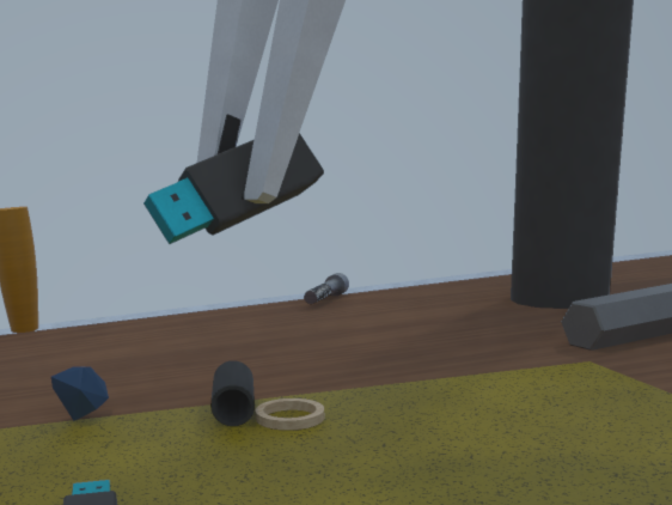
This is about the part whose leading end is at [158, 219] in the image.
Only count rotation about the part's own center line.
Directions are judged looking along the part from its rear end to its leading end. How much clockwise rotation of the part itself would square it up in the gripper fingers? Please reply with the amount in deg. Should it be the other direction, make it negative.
-32
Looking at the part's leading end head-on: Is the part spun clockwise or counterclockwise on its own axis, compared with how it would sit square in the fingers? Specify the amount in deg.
32° counterclockwise
